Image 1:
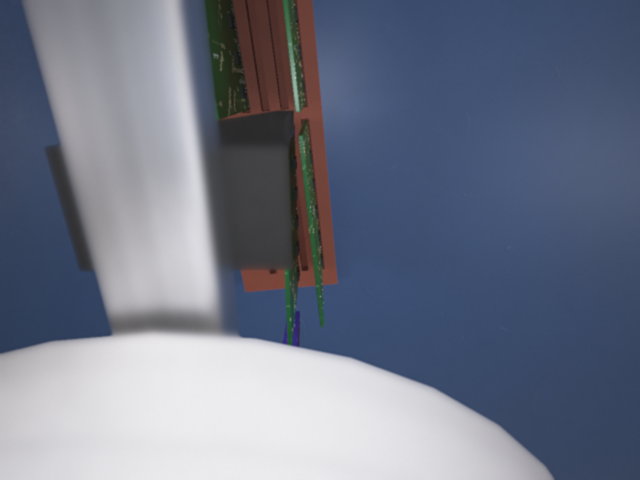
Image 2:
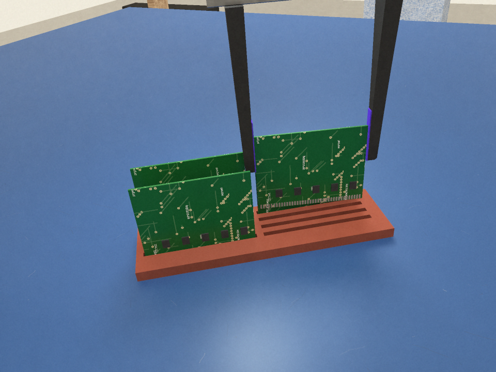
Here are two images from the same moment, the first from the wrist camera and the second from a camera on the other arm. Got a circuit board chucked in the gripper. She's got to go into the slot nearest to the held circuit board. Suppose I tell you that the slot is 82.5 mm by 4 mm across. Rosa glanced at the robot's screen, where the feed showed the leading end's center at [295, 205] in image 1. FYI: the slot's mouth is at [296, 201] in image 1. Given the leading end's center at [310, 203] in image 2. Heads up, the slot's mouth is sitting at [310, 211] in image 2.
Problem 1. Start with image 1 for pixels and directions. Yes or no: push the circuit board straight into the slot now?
No. Twist the circuit board 5° counterclockwise, as seen from its rear end. Then push it straight in.
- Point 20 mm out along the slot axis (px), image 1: [294, 214]
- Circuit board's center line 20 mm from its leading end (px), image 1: [293, 218]
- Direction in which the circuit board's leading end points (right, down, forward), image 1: [-0.02, -0.38, 0.92]
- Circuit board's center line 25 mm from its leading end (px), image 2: [310, 175]
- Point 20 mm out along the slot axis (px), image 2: [311, 189]
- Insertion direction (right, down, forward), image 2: [0.07, 0.83, 0.55]
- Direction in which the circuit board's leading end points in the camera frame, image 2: [0.07, 0.83, 0.55]
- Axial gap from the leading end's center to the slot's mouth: 7.5 mm
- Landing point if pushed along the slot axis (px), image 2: [310, 211]
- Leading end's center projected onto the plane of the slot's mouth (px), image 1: [296, 201]
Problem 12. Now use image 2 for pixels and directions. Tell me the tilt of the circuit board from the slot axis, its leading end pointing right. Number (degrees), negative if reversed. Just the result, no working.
0
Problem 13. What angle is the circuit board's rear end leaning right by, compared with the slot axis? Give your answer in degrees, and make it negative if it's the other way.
0
